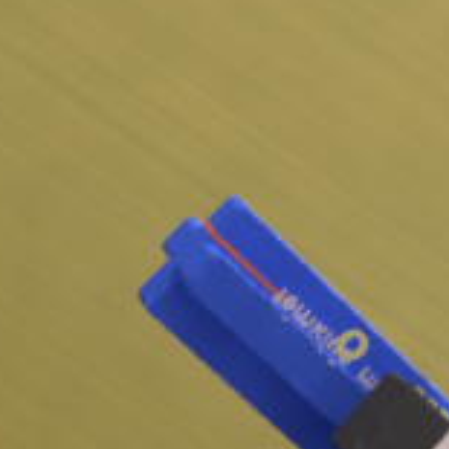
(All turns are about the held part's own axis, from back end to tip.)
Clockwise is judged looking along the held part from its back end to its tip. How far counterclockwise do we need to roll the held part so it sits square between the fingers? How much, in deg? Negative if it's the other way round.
-8

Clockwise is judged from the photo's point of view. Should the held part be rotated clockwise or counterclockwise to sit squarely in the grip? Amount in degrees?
counterclockwise, 8 deg

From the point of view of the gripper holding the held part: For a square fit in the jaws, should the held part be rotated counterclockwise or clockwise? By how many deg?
clockwise, 8 deg
